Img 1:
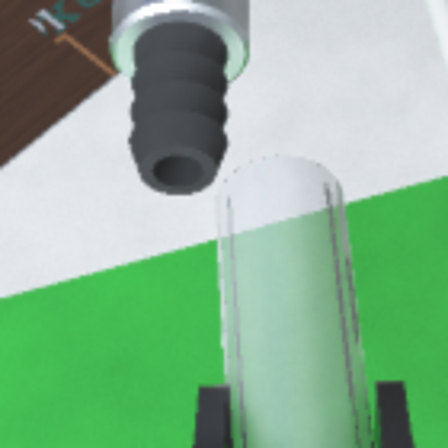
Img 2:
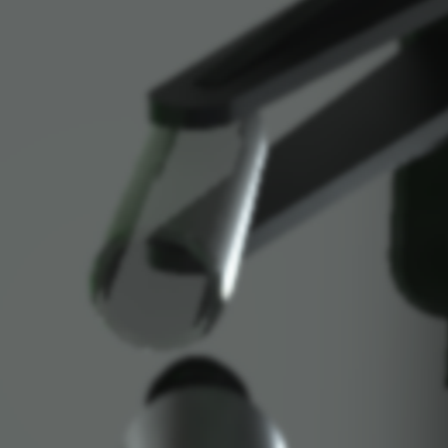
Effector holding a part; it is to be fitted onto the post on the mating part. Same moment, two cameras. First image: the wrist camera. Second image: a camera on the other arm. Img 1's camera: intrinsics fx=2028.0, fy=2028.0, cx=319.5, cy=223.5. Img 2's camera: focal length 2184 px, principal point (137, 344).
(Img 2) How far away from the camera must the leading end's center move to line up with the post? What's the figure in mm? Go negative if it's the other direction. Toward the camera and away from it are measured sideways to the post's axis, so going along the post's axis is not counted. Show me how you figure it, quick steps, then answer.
Img 2: leading end at (157, 289), post at (196, 392)
Img 1: leading end at (279, 200), post at (177, 171)
Let g be the gap along the axis, d the offset away from img 2's camera, and s the offset to the right in img 2
s ≈ -3.3 mm
In img 2 it looks 10.0 mm out along the axis: 0.38 g - 0.92 d - 0.02 s = 10.0
In img 1 it looks 2.8 mm out along the axis: 0.78 g + 0.01 d - 0.63 s = 2.8
Solving: g = 1.1 mm, d = -10.4 mm
So: 10.4
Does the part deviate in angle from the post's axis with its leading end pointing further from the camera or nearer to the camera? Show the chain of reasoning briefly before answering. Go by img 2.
Leading end at (157, 289)
30 mm back along its center line: (192, 183)
If it were straight, that would be at (154, 195)
The difference has a component of 11.6 px nearer to the camera
At about 8.9 px/mm, that's 11.6 / 8.9 = 1.3 mm
Its back end leans asin(1.3 / 30) = 2° that way, so its leading end points further from the camera
So: Further
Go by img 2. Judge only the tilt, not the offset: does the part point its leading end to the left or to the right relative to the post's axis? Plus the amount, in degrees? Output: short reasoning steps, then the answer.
Leading end at (157, 289)
30 mm back along its center line: (192, 183)
If it were straight, that would be at (154, 195)
The difference has a component of 38.6 px to the right
At about 9.29 px/mm, that's 38.6 / 9.29 = 4.2 mm
Its back end leans asin(4.2 / 30) = 8° that way, so its leading end points to the left
So: 8° left
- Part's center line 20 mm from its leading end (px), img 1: (292, 347)
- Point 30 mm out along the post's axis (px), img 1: (172, 425)
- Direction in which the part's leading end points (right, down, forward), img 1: [-0.08, -0.70, 0.71]
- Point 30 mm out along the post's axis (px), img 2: (189, 287)
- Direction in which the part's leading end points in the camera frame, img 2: [-0.14, 0.40, -0.90]
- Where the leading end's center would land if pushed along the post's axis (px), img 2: (157, 293)
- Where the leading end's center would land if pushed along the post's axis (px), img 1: (279, 192)
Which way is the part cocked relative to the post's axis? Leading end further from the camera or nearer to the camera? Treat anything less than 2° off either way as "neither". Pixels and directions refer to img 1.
Further
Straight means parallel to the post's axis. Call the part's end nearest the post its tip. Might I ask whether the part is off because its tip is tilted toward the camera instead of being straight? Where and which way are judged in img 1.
No
